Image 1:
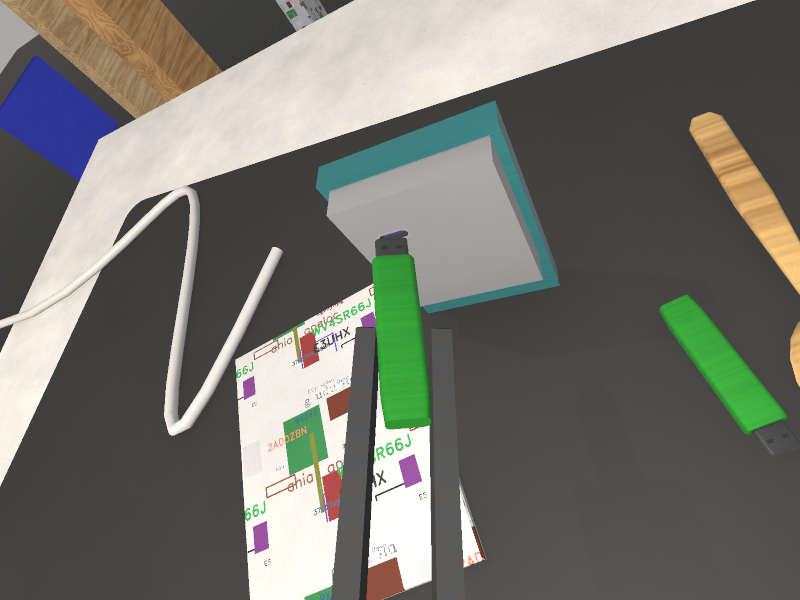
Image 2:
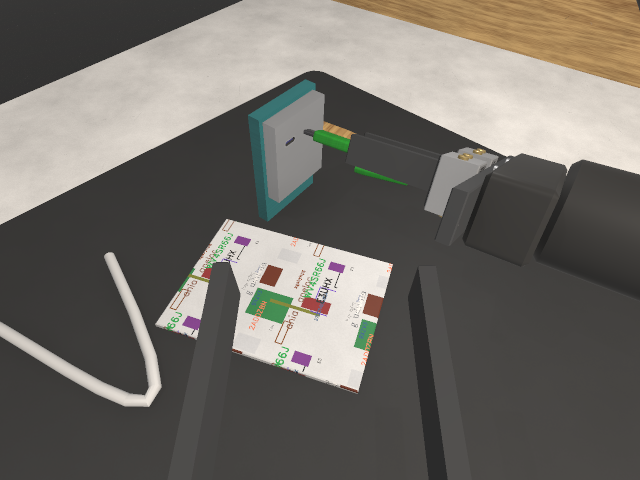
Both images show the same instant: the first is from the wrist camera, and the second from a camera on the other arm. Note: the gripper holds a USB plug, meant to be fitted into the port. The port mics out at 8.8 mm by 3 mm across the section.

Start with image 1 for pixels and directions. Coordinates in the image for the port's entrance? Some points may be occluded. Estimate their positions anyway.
(393, 236)

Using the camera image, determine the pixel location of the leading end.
(390, 240)

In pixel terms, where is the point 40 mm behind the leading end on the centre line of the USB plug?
(404, 385)

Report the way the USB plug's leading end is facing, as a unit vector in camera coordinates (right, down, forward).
[-0.08, -0.83, 0.55]

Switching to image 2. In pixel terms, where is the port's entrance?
(290, 141)

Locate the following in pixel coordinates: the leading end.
(306, 131)

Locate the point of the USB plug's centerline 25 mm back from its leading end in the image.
(345, 145)

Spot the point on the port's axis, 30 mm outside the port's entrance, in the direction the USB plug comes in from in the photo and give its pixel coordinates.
(332, 161)

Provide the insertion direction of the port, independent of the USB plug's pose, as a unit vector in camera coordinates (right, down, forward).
[-0.81, -0.46, 0.37]

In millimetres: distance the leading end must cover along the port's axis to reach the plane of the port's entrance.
9.0 mm

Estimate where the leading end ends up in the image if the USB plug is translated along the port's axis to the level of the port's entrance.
(294, 125)

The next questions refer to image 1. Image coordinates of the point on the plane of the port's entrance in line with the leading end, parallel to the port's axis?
(392, 213)

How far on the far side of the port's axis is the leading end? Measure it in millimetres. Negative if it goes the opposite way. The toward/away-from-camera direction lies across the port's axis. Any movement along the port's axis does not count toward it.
-9.6

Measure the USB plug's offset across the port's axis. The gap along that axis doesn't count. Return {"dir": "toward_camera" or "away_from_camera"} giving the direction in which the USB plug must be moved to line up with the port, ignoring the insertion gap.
{"dir": "away_from_camera"}

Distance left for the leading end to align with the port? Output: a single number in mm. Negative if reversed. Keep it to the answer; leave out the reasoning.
-0.7

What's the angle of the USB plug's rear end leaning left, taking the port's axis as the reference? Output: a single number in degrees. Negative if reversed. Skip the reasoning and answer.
-6

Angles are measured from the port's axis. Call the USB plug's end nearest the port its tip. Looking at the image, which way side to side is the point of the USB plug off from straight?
Left

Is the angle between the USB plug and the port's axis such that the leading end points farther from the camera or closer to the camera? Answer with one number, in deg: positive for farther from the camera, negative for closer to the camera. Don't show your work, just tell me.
4

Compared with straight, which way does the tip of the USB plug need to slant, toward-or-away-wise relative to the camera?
Toward the camera

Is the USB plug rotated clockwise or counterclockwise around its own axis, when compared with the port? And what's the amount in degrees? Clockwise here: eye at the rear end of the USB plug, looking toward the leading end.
clockwise, 26°

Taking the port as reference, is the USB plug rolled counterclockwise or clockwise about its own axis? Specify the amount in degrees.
clockwise, 26°

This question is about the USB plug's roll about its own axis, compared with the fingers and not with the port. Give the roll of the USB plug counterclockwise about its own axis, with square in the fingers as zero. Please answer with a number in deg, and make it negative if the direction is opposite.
0
